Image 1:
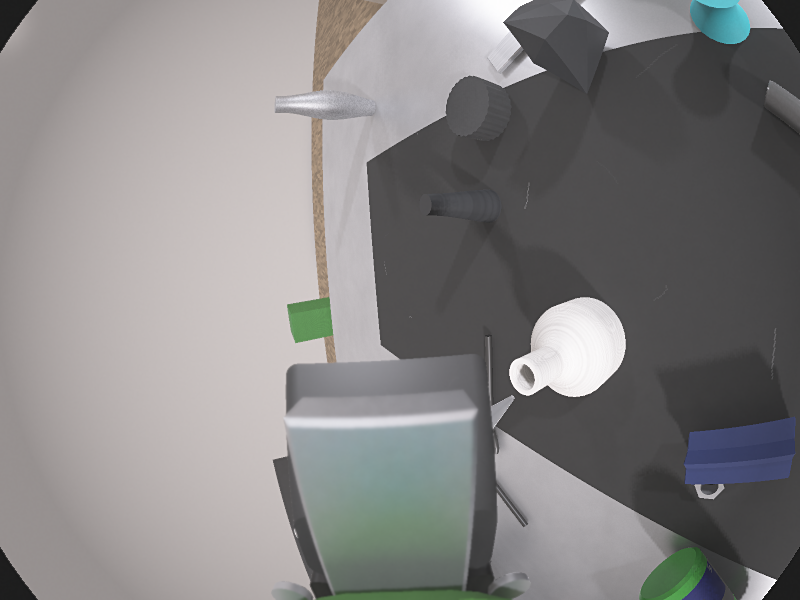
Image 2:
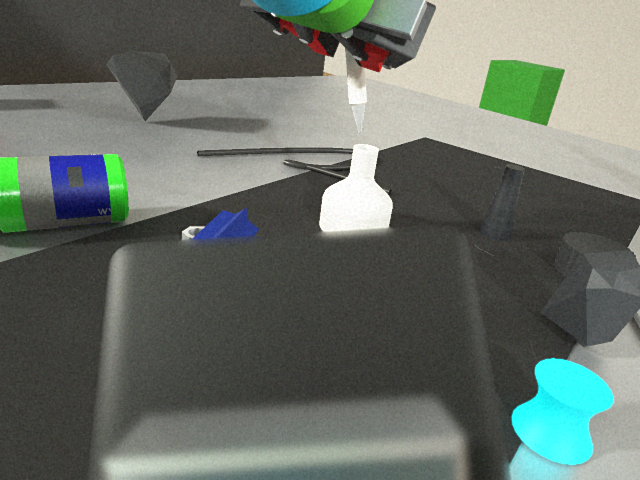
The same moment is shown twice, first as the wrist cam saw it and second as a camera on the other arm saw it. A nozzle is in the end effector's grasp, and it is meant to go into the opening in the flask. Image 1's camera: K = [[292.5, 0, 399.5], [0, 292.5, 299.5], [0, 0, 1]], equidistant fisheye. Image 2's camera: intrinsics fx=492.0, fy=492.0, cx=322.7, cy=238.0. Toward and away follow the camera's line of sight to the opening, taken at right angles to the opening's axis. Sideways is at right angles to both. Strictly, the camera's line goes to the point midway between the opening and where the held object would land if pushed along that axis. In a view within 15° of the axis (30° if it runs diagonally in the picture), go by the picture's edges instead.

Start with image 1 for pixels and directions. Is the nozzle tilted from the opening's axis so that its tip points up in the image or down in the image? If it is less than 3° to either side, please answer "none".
Up

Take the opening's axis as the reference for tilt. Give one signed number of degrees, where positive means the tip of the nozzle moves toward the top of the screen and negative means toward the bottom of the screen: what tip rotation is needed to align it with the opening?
-12

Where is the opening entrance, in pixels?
(523, 377)

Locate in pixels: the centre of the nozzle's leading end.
(512, 397)

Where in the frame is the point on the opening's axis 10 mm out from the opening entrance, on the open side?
(504, 387)

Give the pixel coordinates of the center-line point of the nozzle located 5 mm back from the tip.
(503, 405)

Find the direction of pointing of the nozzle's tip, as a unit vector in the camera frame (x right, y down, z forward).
[0.81, -0.39, 0.43]

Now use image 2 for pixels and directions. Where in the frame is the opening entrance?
(366, 147)

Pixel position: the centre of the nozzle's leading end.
(360, 132)

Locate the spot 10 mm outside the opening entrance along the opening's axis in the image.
(369, 129)

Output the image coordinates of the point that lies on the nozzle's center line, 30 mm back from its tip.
(356, 75)

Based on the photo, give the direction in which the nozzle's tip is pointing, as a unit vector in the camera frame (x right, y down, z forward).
[0.10, 0.93, 0.36]

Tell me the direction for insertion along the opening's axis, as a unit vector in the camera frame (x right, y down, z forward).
[-0.12, 0.89, 0.45]

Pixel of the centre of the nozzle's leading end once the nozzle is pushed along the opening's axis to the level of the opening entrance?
(358, 146)

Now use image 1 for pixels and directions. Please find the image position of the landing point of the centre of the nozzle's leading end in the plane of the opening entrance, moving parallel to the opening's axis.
(526, 389)

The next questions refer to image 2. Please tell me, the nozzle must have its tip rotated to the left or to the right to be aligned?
To the left.

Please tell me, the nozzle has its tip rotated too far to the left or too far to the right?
Too far to the right.
